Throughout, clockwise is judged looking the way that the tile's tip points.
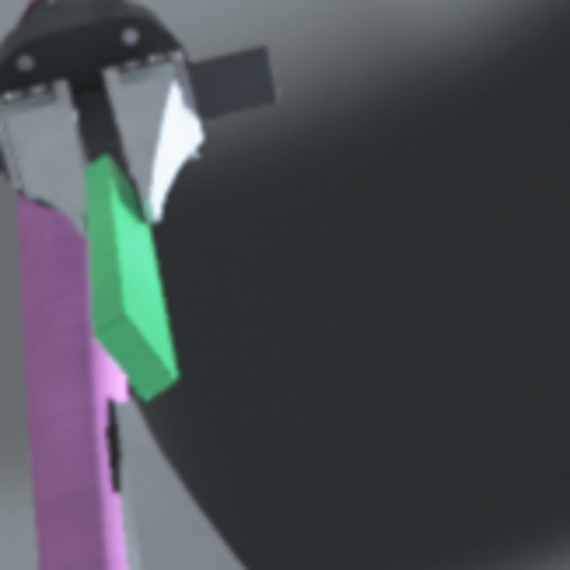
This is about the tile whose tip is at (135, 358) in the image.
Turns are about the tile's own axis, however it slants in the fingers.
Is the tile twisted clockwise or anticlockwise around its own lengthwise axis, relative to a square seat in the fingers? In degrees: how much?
clockwise, 22°
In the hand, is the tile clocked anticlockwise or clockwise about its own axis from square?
clockwise
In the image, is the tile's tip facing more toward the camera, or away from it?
toward
